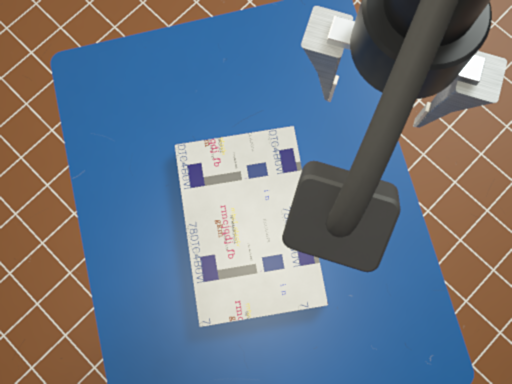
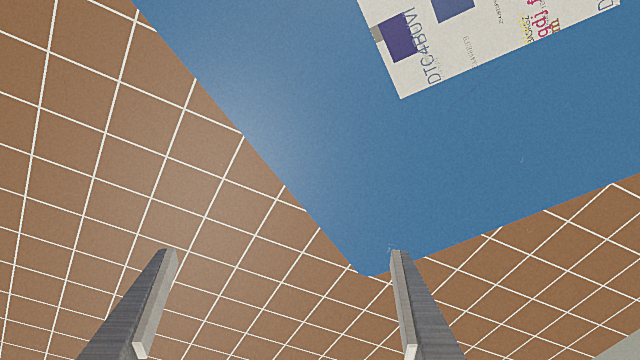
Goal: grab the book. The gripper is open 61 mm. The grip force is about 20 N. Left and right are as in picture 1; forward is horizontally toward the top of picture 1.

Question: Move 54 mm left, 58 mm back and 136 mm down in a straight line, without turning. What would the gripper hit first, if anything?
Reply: Nothing
